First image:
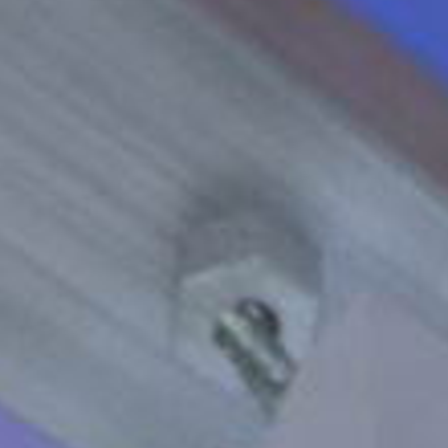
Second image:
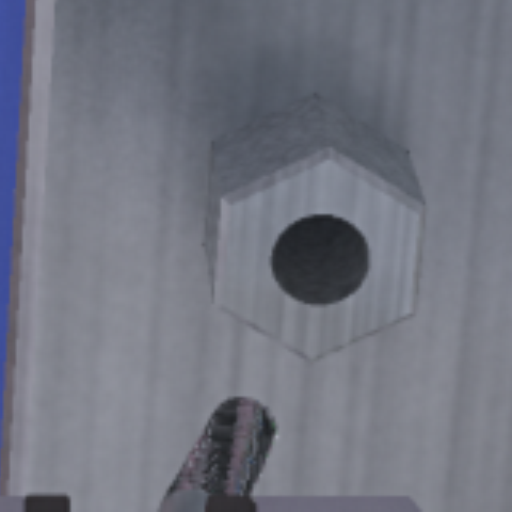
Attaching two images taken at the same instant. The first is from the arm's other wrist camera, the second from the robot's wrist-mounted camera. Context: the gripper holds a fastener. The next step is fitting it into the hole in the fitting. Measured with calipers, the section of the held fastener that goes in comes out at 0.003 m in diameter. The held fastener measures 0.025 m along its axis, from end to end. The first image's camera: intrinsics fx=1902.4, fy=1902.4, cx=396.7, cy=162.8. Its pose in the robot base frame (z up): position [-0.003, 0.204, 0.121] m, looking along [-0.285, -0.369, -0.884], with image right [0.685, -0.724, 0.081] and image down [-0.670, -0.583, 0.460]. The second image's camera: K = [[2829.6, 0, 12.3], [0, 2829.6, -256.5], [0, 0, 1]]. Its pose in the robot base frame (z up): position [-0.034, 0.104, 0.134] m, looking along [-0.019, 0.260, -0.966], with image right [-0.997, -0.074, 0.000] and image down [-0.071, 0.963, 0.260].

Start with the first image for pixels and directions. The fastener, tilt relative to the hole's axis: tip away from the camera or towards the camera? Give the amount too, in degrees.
away, 3°
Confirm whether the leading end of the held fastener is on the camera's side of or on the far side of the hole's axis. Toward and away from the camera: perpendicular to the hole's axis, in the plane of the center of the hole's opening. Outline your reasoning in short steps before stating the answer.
The first image: tip at x=235, y=323, hole at x=246, y=329
The second image: tip at x=243, y=429, hole at x=320, y=260
Let g be the gap along the axis, d the offset away from the first image's camera, and s the offset to the right in the first image
s ≈ -0.6 mm
In the first image it looks -0.3 mm out along the axis: 0.53 g + 0.84 d = -0.3
In the second image it looks 6.2 mm out along the axis: 0.44 g - 0.36 d - 0.82 s = 6.2
Solving: g = 8.4 mm, d = -5.6 mm
So: camera's side
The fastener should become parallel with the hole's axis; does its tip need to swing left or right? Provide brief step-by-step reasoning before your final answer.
Tip at x=235, y=323
10 mm back along its center line: x=291, y=406
If it were straight, that would be at x=237, y=421
The difference has a component of 55.1 px right
At about 18.23 px/mm, that's 55.1 / 18.23 = 3.0 mm
Its back end leans asin(3.0 / 10) = 17° that way, so its tip points left
So: right
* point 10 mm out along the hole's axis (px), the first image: x=248, y=418
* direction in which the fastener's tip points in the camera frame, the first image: [-0.38, -0.38, 0.84]
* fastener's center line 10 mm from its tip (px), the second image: x=205, y=501
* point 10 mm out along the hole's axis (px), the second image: x=345, y=363
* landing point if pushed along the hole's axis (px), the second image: x=229, y=339
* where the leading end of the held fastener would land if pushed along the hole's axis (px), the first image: x=235, y=253
